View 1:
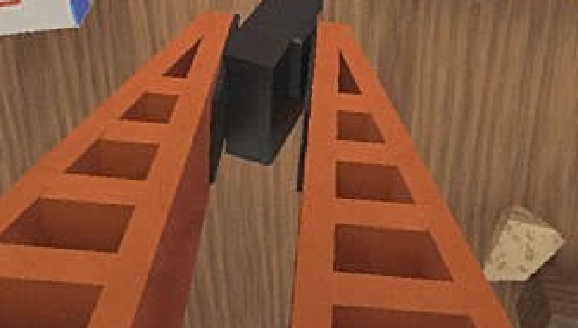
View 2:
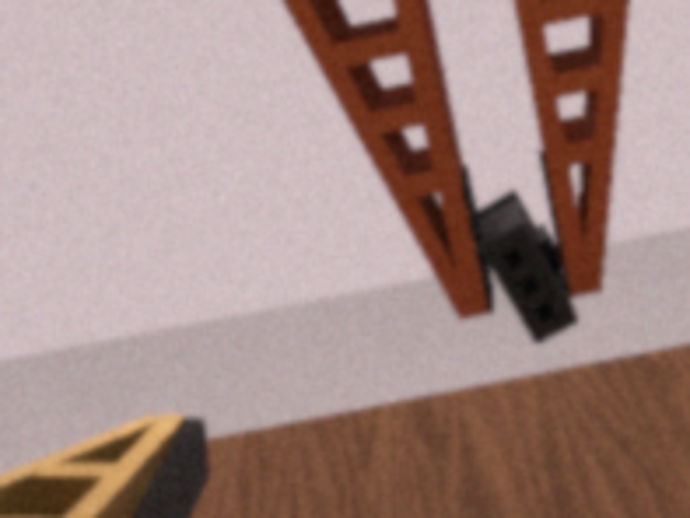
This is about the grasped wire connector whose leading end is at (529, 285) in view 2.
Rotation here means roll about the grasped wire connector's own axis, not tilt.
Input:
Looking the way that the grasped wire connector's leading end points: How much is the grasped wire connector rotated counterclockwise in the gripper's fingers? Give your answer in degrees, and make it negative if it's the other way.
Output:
-18
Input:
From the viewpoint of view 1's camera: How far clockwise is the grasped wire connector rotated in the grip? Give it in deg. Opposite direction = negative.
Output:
18
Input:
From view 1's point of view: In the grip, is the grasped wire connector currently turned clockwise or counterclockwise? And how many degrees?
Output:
clockwise, 18°
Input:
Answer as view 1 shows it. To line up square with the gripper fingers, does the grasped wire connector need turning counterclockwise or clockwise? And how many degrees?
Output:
counterclockwise, 18°
